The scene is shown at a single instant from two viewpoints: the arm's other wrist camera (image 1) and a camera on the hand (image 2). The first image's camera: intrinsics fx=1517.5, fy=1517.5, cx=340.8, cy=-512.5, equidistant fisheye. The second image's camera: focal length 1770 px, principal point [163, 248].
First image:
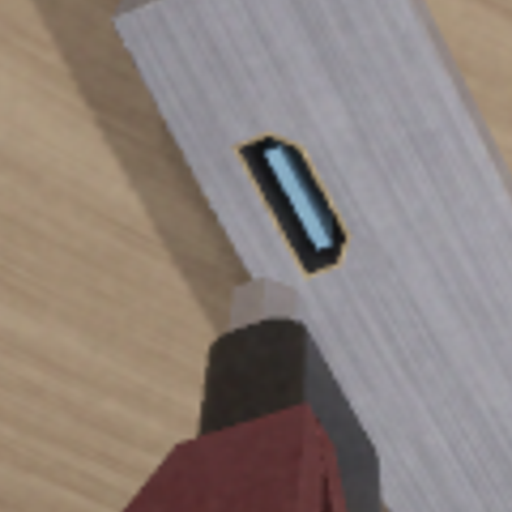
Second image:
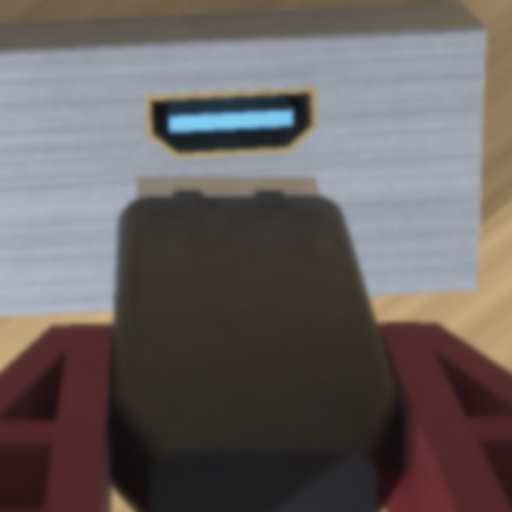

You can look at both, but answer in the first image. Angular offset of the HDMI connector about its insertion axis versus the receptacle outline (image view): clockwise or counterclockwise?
clockwise

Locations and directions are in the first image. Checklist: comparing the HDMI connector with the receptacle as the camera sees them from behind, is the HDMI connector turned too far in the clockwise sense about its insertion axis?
Yes

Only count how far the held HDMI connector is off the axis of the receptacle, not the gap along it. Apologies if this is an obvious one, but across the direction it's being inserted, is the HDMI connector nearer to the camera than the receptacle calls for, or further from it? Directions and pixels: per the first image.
further

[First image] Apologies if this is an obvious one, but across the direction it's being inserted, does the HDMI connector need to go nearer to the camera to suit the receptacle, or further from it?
nearer

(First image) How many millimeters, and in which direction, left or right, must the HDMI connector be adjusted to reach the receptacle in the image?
1 mm, left

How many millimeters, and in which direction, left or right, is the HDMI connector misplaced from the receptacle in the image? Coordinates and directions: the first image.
1 mm, right

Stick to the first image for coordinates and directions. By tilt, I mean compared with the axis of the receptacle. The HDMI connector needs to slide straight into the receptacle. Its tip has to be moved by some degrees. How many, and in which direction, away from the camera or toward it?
3 degrees, away from the camera.

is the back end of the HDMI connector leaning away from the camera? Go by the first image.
yes

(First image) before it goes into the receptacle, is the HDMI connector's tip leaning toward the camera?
yes
